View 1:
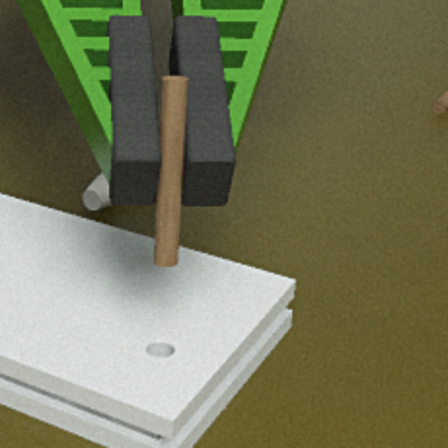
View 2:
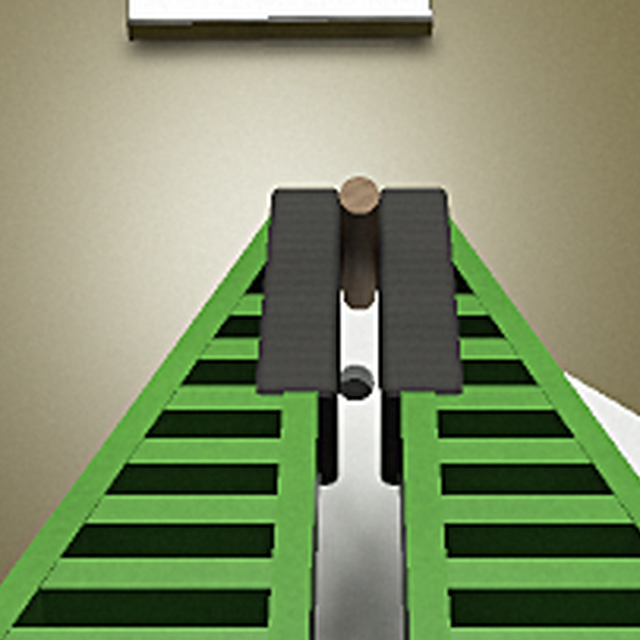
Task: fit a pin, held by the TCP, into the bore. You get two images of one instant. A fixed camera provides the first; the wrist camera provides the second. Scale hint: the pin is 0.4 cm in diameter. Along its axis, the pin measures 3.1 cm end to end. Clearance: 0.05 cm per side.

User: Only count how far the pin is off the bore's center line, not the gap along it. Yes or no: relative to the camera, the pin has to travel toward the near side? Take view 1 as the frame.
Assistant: No
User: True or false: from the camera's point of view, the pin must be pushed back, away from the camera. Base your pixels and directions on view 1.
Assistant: True
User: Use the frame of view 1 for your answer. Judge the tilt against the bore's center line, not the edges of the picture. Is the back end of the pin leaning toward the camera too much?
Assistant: No
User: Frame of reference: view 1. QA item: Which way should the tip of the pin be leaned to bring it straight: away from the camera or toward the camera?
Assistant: The tip should be leaned 10° away from the camera.
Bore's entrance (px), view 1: (160, 348)
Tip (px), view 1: (165, 263)
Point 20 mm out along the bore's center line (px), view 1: (164, 251)
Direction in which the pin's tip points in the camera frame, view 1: [-0.01, 0.95, 0.32]
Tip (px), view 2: (359, 295)
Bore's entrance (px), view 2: (355, 382)
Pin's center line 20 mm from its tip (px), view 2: (359, 234)
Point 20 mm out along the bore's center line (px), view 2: (360, 308)
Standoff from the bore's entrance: 19.1 mm
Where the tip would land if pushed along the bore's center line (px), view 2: (354, 366)
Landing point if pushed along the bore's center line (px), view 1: (162, 356)
